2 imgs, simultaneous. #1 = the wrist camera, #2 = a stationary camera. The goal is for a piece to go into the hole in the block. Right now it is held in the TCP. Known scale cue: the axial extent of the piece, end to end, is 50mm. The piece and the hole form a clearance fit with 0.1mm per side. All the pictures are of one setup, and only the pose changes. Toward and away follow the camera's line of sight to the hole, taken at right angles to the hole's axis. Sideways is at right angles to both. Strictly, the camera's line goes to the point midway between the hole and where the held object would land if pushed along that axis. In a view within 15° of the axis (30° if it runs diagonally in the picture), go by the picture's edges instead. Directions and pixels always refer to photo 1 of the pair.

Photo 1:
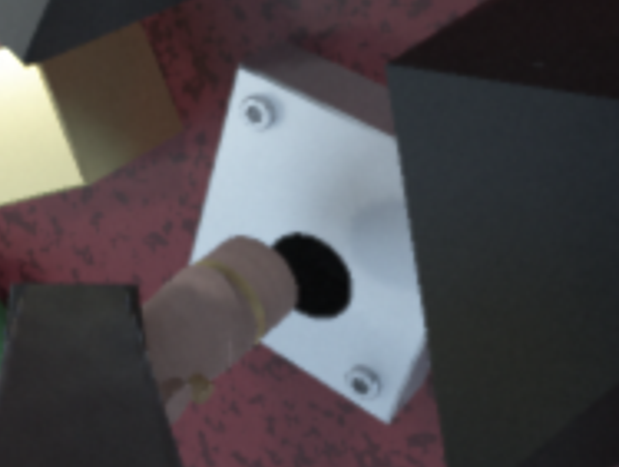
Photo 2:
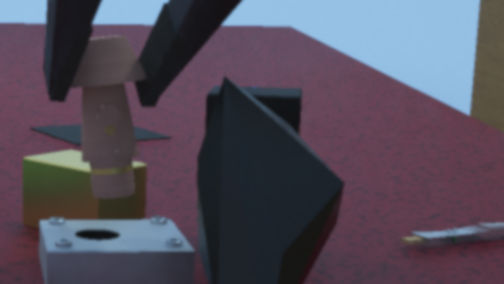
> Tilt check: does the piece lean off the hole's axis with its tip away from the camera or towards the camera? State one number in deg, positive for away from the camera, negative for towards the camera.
-7

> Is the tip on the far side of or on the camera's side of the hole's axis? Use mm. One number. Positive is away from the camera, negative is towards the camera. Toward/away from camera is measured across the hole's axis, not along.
-4
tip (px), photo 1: [257, 276]
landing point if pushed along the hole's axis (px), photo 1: [302, 240]

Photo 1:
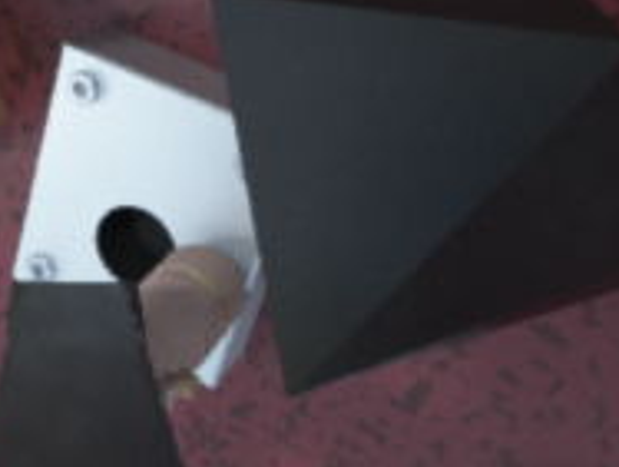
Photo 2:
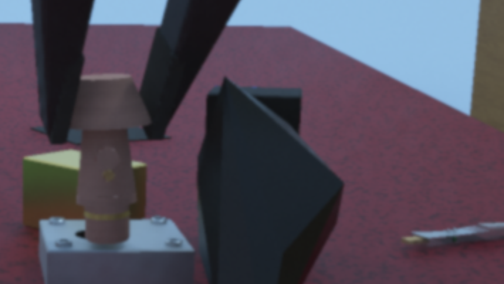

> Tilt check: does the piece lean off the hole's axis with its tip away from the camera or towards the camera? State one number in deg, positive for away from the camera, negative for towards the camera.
-2

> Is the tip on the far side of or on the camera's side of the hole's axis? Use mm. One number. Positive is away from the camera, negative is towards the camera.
-7
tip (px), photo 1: [206, 283]
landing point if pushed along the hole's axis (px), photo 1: [211, 277]

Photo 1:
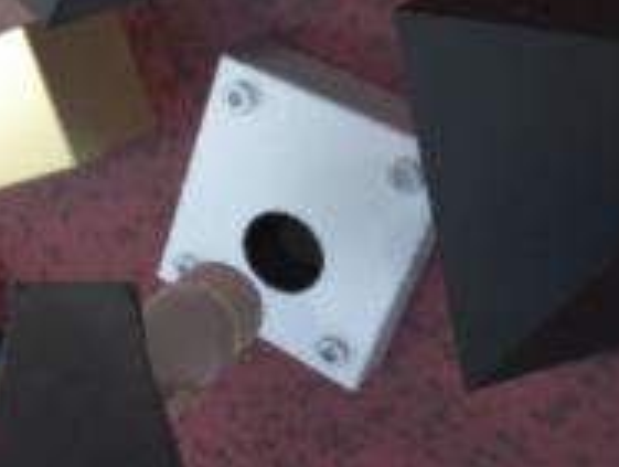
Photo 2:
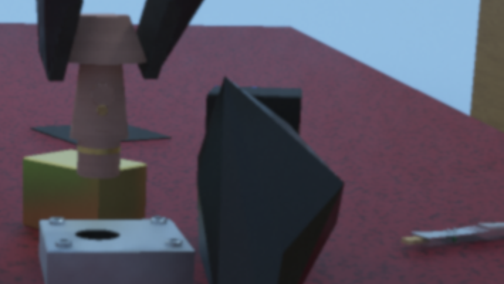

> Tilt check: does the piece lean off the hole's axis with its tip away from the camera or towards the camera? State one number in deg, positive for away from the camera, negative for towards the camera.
0

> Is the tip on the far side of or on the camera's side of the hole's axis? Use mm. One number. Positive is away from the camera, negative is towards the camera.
0
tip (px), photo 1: [223, 301]
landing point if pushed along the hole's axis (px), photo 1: [282, 253]

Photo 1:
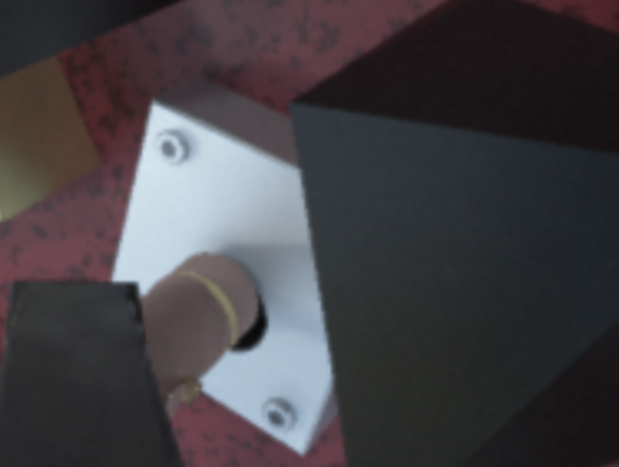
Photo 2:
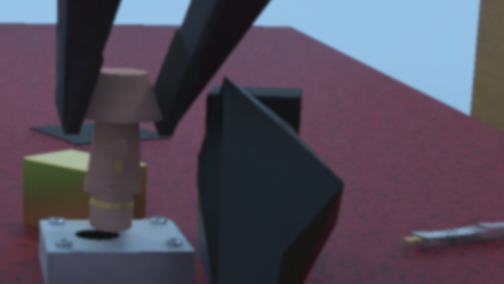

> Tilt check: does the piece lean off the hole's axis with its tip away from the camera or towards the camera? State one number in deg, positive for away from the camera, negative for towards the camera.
3

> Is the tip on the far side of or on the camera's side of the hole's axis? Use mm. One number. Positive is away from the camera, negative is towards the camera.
-4
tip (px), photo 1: [217, 292]
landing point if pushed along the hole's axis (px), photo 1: [225, 285]

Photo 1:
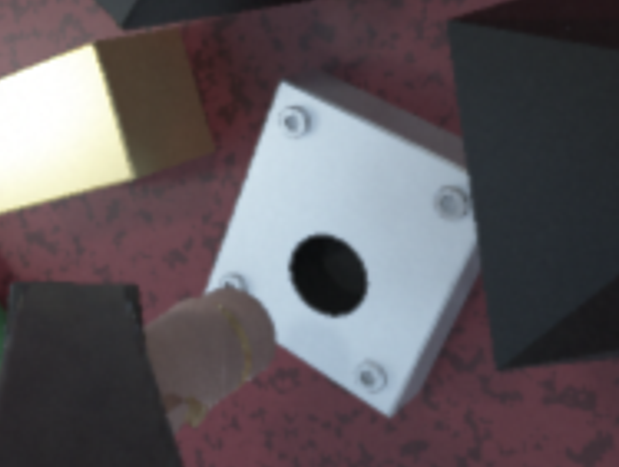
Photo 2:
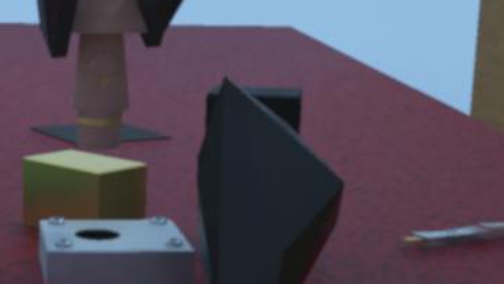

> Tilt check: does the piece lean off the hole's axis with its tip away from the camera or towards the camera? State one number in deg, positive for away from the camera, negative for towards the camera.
0

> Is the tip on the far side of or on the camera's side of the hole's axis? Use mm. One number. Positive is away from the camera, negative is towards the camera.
0
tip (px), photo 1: [237, 330]
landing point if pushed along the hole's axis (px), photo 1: [327, 275]
